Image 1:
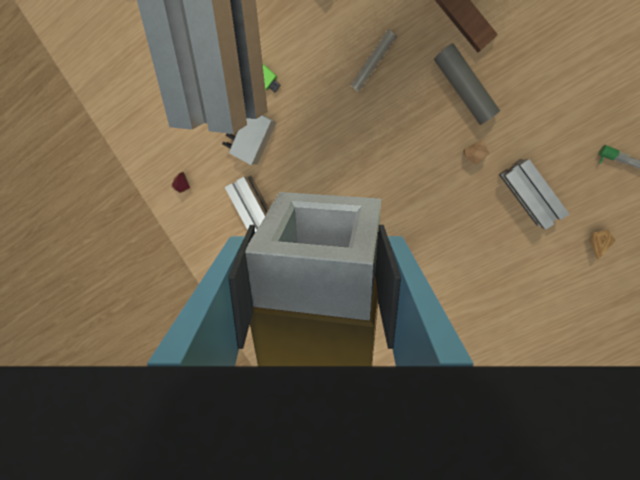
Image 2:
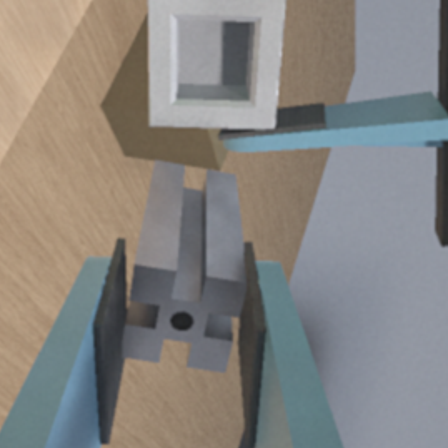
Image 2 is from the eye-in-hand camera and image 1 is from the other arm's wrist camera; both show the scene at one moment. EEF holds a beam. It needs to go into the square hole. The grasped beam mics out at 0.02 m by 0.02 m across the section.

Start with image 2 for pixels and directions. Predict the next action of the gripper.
Twist the beam 9° anticlockwise, as seen from its back end. Shift the beam 6.2 mm to the right and 28.8 mm toward the viewer. Then slide it straight in.
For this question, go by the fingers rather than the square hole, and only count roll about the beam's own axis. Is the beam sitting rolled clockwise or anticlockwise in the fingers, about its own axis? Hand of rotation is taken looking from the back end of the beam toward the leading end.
Clockwise
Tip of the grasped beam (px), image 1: (220, 119)
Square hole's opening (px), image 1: (319, 222)
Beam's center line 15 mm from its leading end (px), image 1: (210, 62)
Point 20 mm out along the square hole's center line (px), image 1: (316, 160)
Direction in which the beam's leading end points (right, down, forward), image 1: [0.03, 0.82, 0.57]
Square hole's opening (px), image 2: (214, 62)
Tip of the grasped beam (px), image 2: (188, 204)
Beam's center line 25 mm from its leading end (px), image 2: (186, 250)
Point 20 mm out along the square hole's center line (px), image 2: (215, 79)
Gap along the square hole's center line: 28.6 mm
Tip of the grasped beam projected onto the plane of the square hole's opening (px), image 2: (190, 165)
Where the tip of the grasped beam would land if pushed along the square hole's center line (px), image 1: (236, 206)
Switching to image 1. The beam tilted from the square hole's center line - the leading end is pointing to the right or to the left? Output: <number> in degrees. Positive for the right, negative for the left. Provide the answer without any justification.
0
